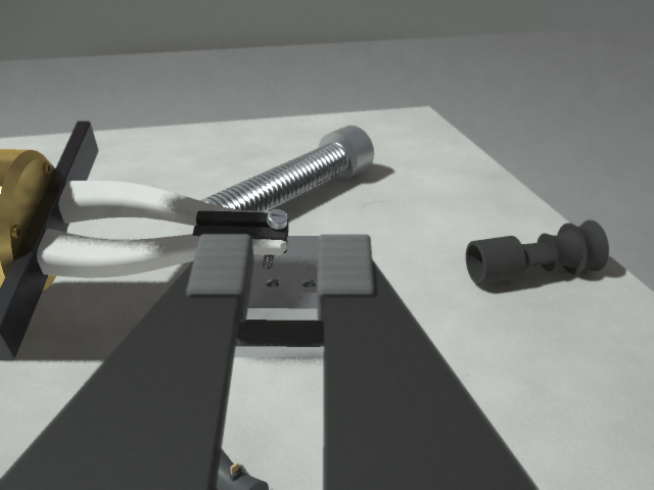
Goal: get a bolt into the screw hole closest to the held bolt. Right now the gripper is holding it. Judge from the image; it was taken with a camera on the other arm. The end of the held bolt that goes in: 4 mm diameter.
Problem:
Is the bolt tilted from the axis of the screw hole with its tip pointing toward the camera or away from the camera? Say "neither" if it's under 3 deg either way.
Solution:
away

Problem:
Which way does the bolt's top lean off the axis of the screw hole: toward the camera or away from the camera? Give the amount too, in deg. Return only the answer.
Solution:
20 deg toward

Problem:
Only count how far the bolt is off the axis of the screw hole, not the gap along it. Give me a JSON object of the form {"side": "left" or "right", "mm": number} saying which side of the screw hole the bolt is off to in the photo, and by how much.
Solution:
{"side": "left", "mm": 2}

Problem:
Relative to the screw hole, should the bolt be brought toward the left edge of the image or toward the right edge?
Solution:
It should be brought toward the right edge.

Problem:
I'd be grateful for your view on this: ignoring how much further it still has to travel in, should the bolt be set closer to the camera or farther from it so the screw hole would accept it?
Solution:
closer

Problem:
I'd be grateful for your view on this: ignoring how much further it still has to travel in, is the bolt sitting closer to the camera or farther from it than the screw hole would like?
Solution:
farther
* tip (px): (267, 265)
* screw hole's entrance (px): (272, 283)
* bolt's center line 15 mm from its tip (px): (272, 241)
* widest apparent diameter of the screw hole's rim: 12 px
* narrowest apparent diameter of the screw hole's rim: 7 px
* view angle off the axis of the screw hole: 58 deg
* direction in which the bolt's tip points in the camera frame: [-0.21, 0.66, 0.72]
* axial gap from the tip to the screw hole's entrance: 6 mm
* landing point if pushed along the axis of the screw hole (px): (267, 278)
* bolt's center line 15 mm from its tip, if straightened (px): (265, 232)
